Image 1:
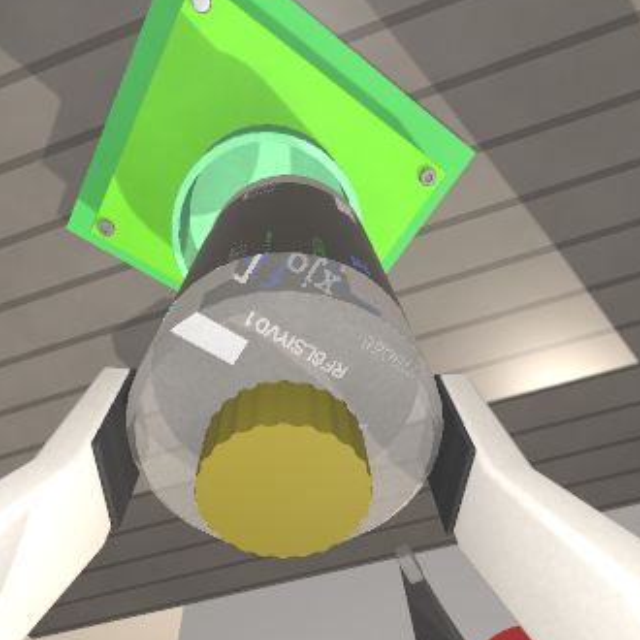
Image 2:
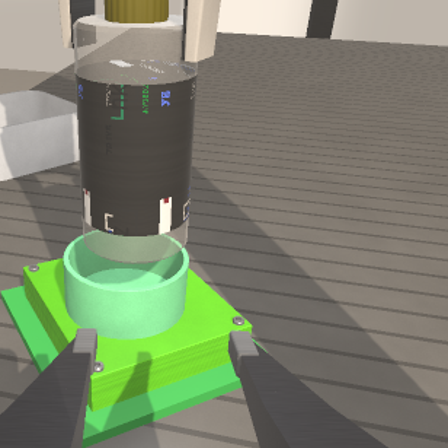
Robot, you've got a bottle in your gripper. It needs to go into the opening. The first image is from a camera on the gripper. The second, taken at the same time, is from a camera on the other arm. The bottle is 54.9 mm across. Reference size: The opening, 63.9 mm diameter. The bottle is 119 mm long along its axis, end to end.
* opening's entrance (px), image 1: (267, 241)
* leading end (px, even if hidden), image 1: (287, 261)
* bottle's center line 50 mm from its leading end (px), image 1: (286, 318)
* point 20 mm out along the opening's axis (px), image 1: (266, 258)
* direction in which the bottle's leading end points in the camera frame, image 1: [0.00, -0.57, 0.82]
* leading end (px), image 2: (135, 239)
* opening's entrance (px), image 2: (126, 255)
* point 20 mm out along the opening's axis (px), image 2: (127, 223)
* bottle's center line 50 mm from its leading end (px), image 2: (135, 147)
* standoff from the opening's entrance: 14 mm
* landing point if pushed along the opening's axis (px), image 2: (134, 261)
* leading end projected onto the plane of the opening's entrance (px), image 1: (287, 249)
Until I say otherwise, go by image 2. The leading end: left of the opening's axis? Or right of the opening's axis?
right
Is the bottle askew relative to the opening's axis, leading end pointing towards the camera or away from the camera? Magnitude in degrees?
towards, 1 deg
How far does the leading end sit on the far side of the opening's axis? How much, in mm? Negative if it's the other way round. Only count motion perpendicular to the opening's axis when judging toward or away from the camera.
-6
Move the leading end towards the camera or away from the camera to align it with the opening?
away
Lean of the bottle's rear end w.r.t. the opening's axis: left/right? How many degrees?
left, 1 deg
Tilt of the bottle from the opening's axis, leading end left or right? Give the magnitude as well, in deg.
right, 1 deg
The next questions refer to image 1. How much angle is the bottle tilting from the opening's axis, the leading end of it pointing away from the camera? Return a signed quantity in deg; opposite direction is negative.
0
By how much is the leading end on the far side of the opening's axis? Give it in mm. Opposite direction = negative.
3
